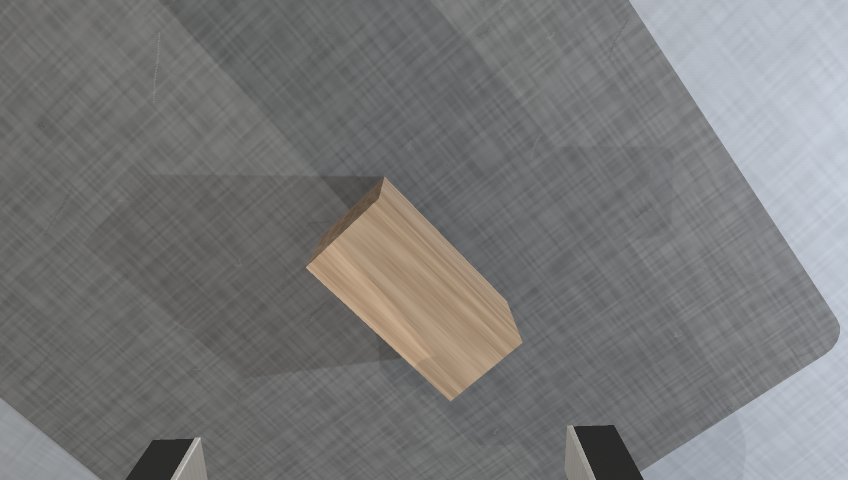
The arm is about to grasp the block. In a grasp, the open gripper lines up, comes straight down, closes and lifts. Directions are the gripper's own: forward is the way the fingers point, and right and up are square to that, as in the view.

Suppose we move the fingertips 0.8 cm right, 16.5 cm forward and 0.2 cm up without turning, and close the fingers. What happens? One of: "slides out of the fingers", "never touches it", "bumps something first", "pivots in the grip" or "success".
bumps something first

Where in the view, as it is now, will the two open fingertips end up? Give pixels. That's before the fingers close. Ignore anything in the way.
(331, 243) and (500, 237)
